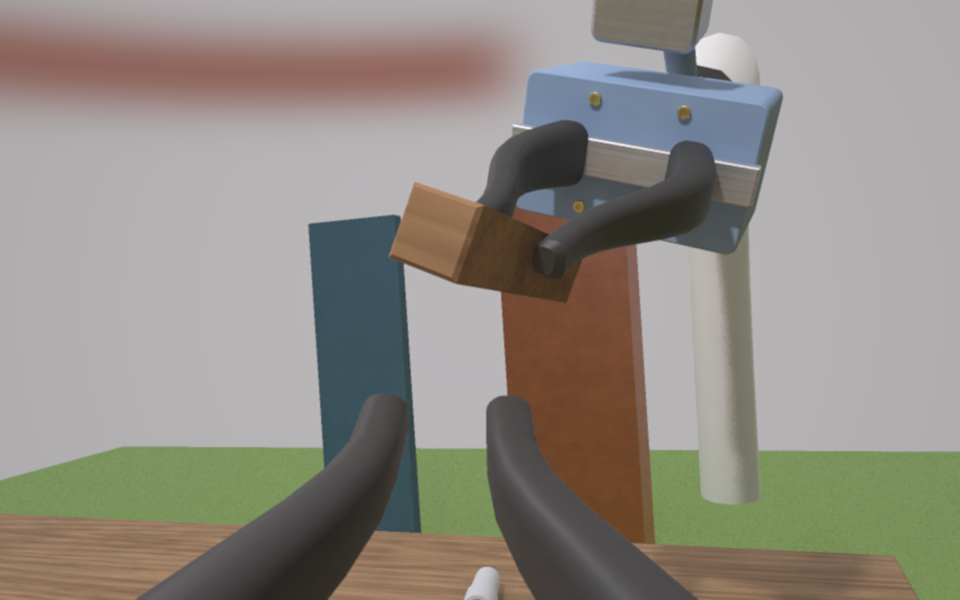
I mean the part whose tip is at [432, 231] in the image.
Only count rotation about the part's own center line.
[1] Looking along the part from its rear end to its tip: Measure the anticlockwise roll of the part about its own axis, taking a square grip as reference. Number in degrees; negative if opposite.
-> 6
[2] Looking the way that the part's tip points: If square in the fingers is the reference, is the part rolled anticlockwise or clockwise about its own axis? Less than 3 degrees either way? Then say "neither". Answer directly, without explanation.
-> Anticlockwise
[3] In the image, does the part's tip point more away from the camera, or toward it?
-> Toward
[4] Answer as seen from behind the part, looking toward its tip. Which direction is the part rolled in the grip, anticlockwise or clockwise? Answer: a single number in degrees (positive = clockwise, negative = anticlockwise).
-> -6
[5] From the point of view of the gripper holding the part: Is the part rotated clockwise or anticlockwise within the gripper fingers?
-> Anticlockwise
